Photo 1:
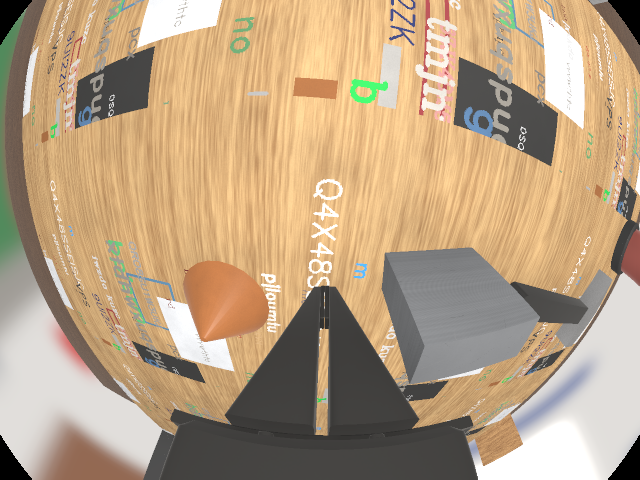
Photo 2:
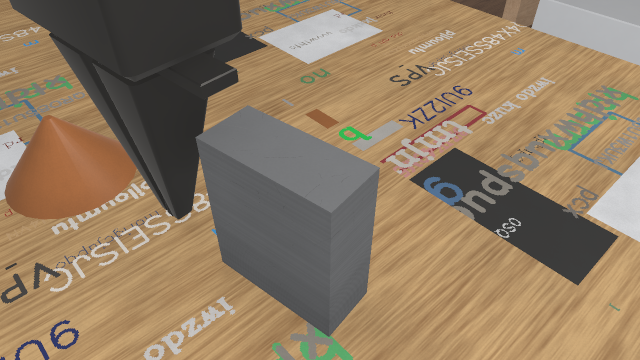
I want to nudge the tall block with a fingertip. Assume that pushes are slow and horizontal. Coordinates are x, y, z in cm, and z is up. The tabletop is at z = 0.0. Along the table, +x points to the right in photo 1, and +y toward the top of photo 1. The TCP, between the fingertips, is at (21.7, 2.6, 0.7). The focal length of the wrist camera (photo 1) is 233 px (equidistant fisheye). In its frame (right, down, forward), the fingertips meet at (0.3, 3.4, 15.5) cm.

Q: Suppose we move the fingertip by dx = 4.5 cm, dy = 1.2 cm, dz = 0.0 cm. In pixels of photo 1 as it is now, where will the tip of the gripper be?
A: (392, 276)

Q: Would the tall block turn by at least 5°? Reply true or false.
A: false
